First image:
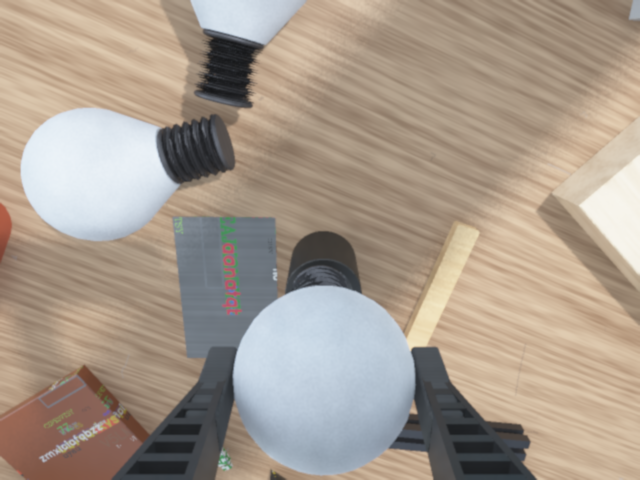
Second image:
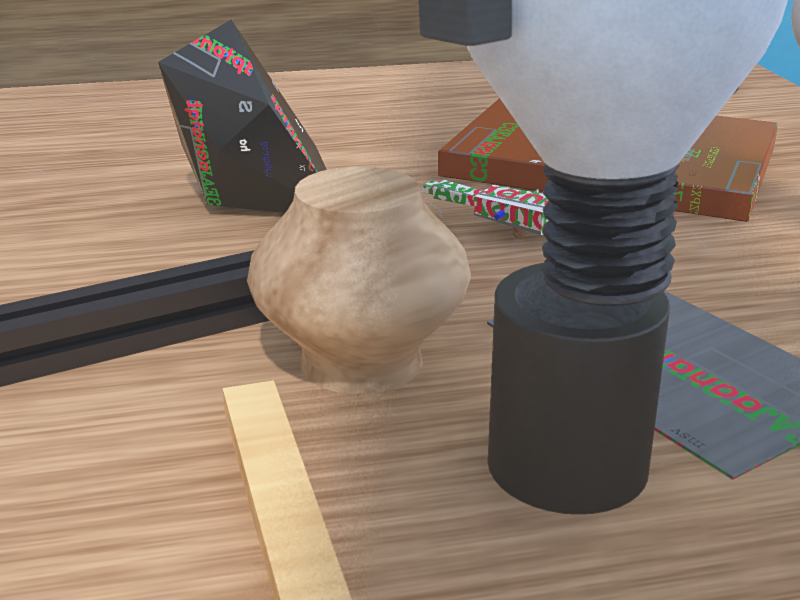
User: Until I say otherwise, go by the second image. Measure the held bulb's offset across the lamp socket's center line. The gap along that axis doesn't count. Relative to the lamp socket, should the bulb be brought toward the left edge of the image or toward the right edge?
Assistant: It should be brought toward the left edge.
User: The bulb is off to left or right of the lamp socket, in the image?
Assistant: Right
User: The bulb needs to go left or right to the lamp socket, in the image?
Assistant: Left
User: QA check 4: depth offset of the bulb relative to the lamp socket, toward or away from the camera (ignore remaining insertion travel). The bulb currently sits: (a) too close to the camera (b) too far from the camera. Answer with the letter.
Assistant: a
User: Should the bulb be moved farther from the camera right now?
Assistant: Yes
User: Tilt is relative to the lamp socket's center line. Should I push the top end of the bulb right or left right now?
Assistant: Right
